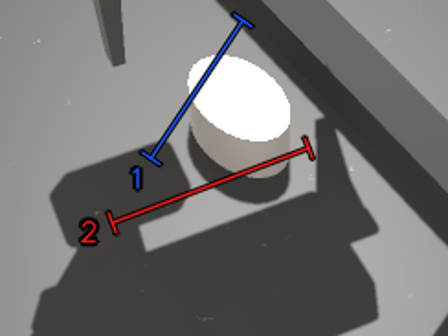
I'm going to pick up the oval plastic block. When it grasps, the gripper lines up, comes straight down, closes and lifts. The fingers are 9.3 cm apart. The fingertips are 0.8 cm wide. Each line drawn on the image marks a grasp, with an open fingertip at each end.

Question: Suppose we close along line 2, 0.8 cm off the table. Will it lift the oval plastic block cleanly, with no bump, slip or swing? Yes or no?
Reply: No
